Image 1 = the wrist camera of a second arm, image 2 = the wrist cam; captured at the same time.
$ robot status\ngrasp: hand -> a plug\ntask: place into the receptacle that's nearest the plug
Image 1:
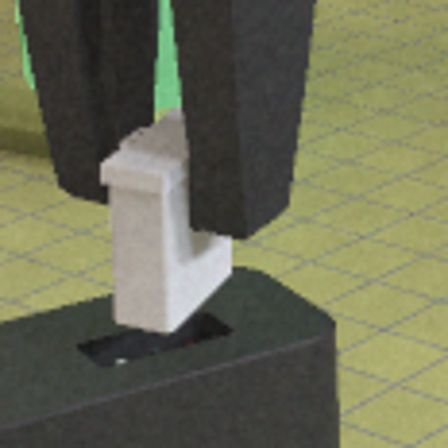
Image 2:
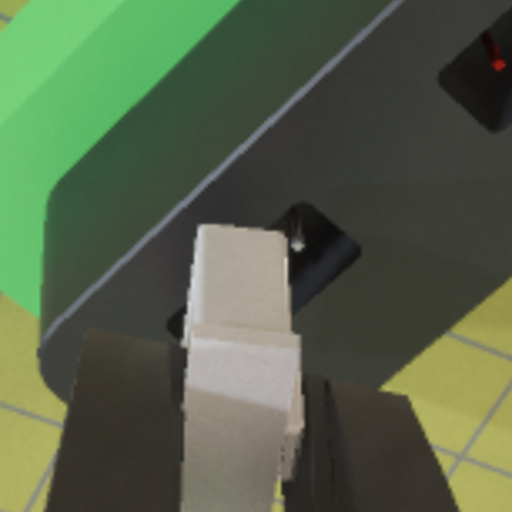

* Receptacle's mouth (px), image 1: (155, 338)
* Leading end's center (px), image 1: (174, 298)
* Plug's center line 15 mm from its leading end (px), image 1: (171, 171)
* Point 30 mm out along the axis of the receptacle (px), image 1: (135, 76)
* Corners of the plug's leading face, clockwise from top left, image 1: (112, 324), (178, 263), (233, 274), (170, 336)
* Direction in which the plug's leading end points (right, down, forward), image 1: [-0.04, 0.89, 0.45]
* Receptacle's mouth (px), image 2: (262, 289)
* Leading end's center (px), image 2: (229, 314)
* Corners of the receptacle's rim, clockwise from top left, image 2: (160, 326), (302, 196), (367, 251), (225, 375)
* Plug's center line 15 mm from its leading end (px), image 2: (229, 421)
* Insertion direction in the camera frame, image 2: [-0.06, -0.54, 0.84]
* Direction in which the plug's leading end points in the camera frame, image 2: [0.00, -0.50, 0.87]
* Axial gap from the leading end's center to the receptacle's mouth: 6 mm
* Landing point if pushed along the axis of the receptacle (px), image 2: (225, 277)
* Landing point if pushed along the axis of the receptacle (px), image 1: (178, 345)

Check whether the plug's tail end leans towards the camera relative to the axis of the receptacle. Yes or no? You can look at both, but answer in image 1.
Yes

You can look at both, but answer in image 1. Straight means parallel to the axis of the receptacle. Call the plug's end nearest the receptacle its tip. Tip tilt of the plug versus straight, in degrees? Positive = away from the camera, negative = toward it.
+4.2°

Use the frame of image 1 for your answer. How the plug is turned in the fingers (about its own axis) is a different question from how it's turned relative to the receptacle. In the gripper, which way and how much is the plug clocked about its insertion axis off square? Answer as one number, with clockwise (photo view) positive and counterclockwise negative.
-6.7°

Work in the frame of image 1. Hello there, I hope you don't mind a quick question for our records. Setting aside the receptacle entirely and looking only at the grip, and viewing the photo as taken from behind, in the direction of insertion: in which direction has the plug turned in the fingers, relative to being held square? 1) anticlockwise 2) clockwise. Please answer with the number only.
1

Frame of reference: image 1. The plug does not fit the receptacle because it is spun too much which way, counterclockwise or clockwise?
counterclockwise

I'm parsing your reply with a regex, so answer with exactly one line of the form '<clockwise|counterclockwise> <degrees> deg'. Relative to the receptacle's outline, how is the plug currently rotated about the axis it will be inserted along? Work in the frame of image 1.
counterclockwise 36.8 deg

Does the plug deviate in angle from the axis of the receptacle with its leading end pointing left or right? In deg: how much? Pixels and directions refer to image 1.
Left, 2.3°

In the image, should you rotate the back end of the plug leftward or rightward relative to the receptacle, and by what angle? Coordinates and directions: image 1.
Leftward, 2.3°

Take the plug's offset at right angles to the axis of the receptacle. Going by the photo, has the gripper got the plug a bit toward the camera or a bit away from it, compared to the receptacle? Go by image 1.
A bit toward the camera, 2 mm.

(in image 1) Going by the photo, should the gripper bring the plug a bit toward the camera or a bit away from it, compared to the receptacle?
A bit away from the camera, 2 mm.

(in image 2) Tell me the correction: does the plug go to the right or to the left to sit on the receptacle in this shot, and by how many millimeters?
To the right, 3 millimeters

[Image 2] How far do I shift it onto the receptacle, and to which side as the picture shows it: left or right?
3 mm to the right

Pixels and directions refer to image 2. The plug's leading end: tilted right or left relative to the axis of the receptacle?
Right

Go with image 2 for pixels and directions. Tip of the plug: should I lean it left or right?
Left.
